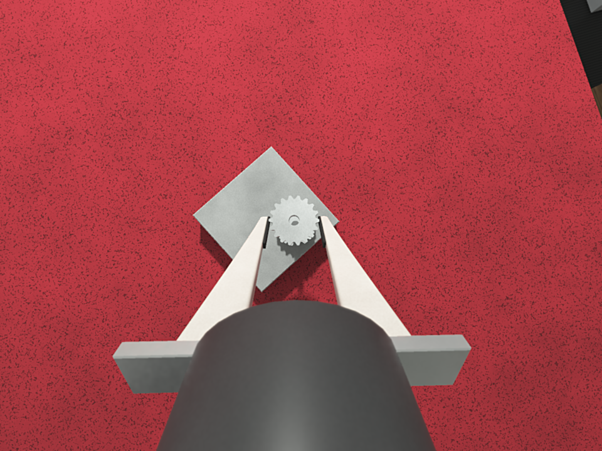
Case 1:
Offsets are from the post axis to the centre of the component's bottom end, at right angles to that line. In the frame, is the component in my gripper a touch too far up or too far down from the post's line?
up
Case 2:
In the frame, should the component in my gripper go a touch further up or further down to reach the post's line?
down
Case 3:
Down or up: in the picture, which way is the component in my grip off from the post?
up
